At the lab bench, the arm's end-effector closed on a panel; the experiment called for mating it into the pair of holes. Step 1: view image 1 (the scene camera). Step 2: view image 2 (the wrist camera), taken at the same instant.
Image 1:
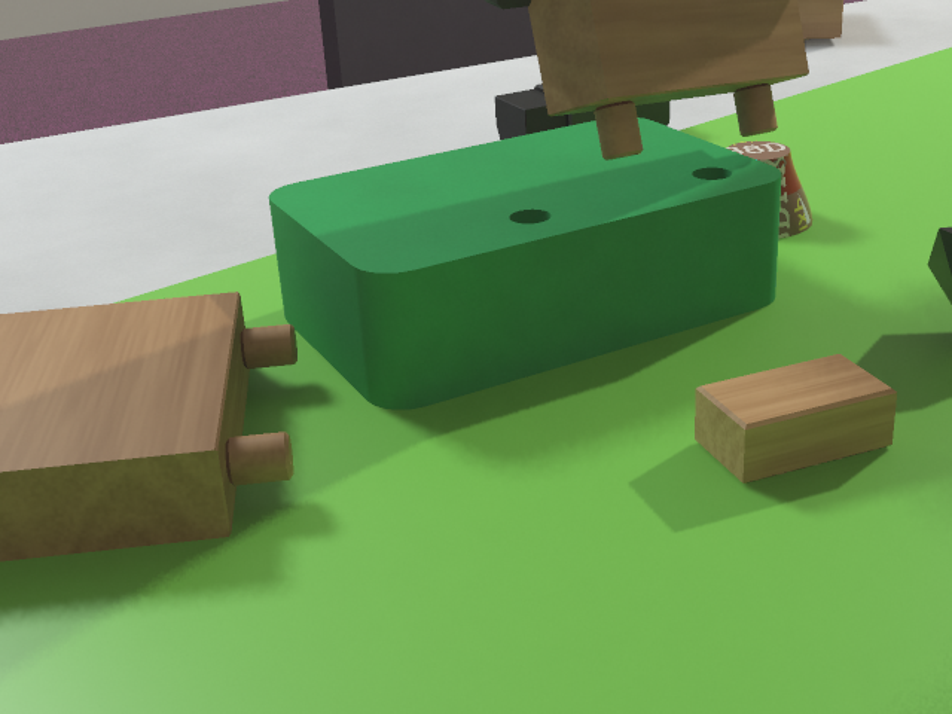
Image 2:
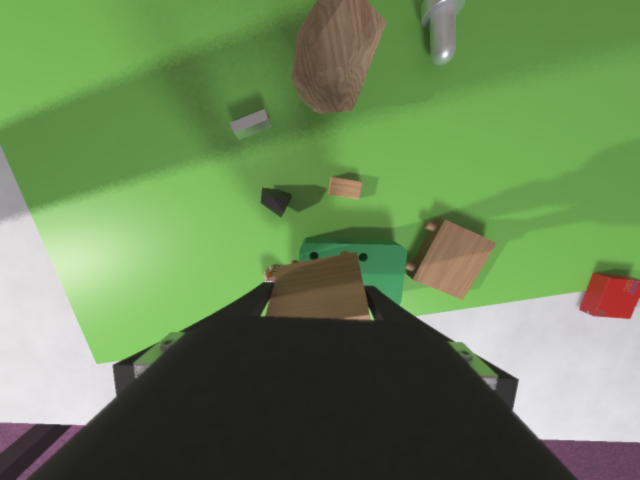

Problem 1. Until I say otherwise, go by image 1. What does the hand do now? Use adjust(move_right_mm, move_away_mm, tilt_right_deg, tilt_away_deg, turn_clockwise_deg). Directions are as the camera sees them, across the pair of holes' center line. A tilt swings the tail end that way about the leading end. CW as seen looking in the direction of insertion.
adjust(-13.5, -9.2, 10, -19, 16)

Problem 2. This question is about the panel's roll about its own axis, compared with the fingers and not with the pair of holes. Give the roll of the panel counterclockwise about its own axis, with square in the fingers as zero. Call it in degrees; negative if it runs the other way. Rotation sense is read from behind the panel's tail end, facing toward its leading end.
16

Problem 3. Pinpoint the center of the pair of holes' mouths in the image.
[624, 194]

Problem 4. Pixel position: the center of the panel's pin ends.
[695, 144]

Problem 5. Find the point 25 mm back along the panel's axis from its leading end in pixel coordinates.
[672, 15]

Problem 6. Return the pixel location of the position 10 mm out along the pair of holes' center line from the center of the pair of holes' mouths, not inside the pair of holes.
[623, 143]

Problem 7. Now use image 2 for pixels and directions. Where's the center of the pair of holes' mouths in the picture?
[338, 256]

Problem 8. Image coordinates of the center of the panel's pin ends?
[319, 258]

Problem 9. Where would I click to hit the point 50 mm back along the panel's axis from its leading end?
[317, 309]

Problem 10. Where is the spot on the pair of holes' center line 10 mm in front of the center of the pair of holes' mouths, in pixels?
[340, 260]

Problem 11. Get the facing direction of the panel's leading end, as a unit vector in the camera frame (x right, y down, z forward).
[0.02, -0.55, 0.83]

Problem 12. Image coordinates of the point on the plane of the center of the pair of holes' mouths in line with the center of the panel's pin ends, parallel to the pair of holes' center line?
[319, 256]

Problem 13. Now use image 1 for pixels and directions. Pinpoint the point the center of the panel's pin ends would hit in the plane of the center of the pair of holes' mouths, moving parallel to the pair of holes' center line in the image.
[694, 178]
